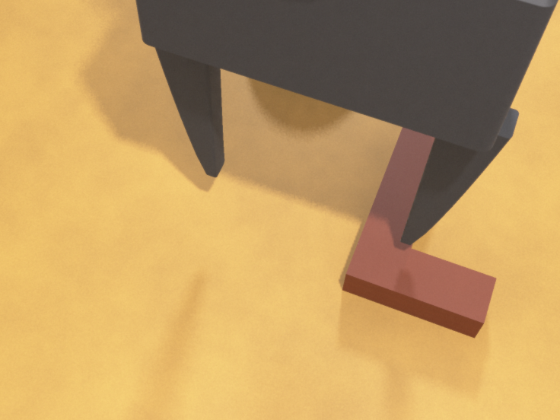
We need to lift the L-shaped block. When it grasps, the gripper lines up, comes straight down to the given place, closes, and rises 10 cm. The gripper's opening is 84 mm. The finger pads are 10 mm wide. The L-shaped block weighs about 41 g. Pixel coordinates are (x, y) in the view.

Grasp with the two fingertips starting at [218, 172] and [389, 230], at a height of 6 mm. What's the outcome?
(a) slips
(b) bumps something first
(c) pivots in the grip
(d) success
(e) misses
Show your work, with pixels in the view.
Way in: a finger hits the L-shaped block at [395, 212].
Answer: b
